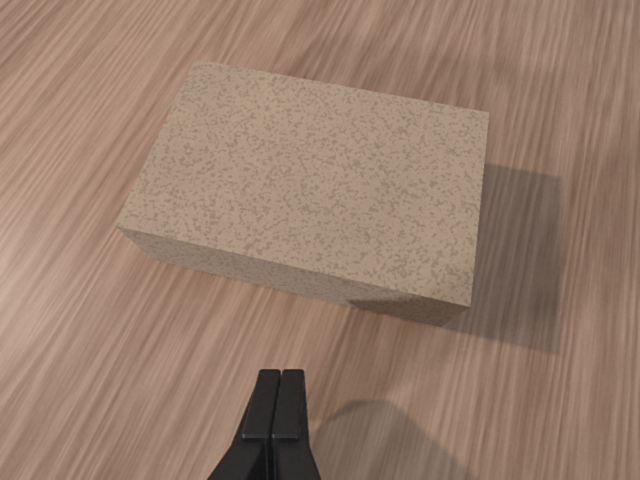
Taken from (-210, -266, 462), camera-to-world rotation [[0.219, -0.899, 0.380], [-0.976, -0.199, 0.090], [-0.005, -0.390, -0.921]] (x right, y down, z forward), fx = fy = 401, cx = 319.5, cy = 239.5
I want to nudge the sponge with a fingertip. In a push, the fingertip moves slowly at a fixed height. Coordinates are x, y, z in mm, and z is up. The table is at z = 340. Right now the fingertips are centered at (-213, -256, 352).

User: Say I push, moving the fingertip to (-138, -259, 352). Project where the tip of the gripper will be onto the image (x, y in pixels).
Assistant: (350, 167)

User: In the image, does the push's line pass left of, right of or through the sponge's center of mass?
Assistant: Right of it

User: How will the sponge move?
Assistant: It slides, and turns counterclockwise by about 30° (seen from above).
